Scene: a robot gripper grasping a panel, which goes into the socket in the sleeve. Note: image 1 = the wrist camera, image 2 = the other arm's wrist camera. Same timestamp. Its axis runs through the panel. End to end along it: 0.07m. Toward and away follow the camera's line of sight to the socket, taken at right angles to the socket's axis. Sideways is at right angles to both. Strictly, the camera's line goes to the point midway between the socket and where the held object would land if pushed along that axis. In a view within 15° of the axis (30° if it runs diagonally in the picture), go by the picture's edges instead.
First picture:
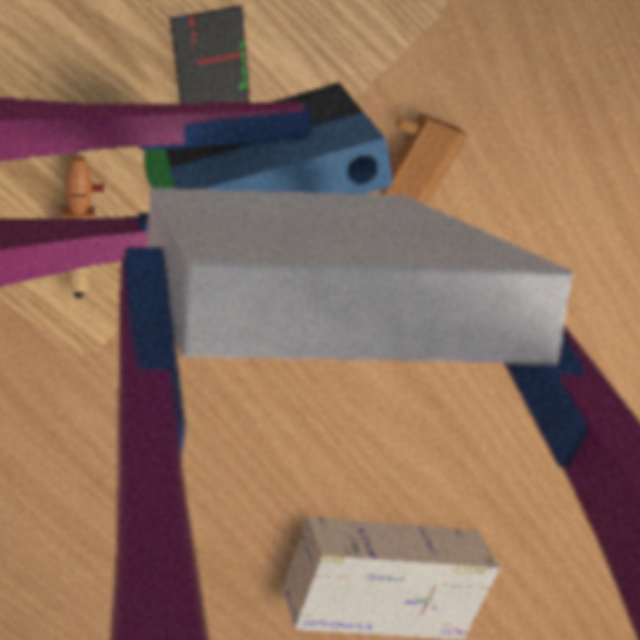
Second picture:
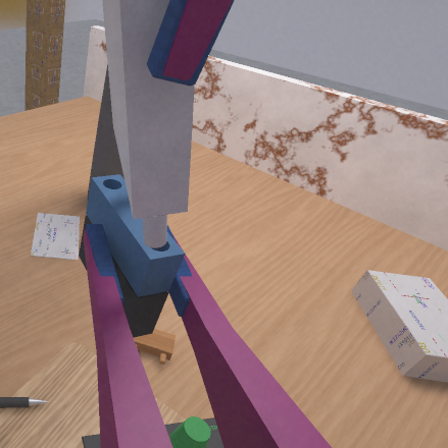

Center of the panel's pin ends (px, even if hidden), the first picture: x=261, y=210
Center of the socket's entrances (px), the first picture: x=284, y=191
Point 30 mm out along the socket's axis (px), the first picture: x=320, y=265
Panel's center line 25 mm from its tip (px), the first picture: x=290, y=236
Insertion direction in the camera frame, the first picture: [-0.04, -0.52, 0.86]
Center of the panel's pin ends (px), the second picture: x=145, y=206
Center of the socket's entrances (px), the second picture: x=133, y=211
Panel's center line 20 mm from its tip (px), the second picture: x=143, y=140
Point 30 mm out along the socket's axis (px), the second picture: x=159, y=112
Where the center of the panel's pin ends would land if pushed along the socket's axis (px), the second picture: x=140, y=223
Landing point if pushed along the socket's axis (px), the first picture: x=255, y=197

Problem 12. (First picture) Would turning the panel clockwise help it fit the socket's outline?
No.

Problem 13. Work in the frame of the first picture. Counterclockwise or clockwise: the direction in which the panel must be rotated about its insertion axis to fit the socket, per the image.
counterclockwise

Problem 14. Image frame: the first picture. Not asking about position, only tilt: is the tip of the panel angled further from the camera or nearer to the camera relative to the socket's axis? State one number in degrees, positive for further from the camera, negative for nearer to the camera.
+13

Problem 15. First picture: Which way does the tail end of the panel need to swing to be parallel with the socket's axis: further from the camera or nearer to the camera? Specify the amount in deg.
13° further

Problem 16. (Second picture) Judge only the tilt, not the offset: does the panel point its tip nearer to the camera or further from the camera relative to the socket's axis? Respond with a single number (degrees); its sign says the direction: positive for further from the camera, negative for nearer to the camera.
+5

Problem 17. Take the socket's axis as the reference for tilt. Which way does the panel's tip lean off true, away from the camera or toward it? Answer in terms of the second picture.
Away

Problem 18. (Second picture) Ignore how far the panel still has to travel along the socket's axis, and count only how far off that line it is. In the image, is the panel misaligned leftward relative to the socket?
No

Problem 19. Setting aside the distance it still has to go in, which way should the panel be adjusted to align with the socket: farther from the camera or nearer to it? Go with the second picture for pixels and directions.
Farther

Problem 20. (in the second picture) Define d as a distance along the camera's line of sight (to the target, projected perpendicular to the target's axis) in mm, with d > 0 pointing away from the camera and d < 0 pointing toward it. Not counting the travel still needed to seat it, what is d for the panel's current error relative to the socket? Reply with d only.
-4.9
